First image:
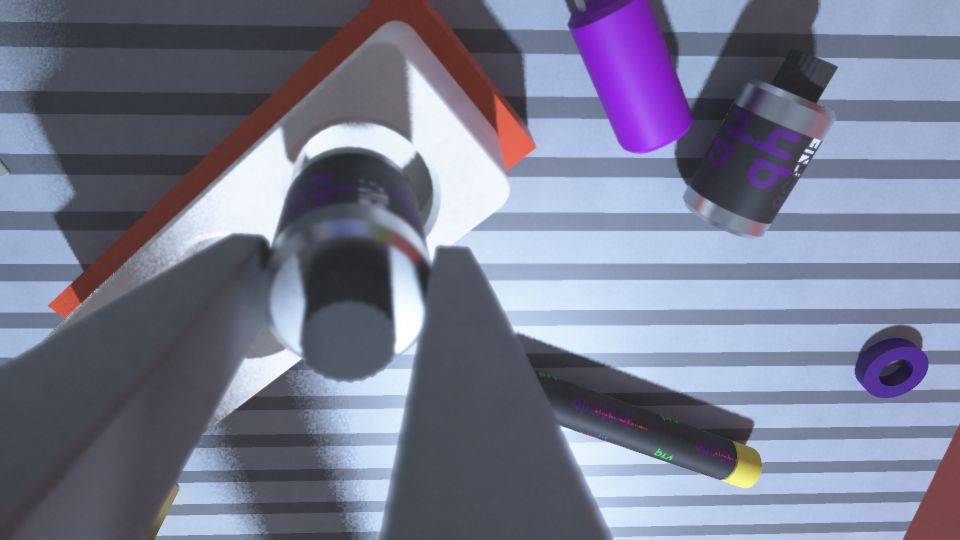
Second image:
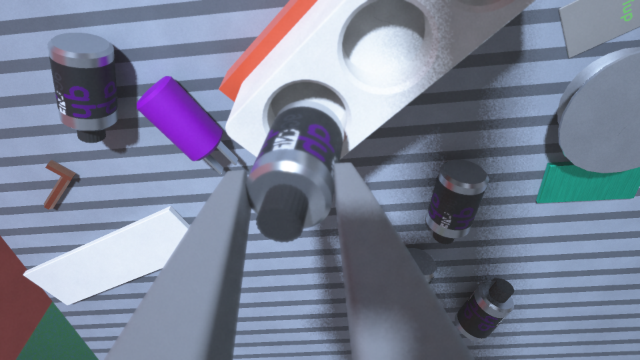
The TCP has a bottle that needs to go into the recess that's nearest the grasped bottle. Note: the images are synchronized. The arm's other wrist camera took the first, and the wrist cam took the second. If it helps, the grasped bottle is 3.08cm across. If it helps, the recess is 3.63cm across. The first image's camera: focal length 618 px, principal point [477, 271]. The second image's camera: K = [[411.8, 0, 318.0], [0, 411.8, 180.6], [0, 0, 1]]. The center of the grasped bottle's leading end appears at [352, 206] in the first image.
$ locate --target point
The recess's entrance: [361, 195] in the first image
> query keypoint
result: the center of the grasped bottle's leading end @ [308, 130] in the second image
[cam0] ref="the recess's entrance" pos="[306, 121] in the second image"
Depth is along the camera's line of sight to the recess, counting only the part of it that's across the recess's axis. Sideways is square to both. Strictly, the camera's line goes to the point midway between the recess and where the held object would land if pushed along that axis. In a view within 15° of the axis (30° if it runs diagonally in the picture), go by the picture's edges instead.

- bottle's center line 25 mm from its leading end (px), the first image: [351, 250]
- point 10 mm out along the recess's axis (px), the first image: [356, 210]
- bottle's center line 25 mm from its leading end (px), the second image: [298, 164]
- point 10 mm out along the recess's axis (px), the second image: [306, 133]
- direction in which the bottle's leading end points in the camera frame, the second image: [0.14, -0.61, 0.78]
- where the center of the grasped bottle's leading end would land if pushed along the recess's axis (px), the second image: [309, 121]
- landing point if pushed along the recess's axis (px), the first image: [357, 194]
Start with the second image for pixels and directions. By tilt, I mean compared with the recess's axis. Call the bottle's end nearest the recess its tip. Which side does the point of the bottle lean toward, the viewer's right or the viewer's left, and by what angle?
The viewer's right, 7°
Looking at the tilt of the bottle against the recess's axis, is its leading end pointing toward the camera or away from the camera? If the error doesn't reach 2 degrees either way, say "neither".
neither
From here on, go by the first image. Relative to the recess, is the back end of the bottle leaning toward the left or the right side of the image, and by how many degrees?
Toward the right side, 7 degrees
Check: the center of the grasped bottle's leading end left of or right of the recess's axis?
left
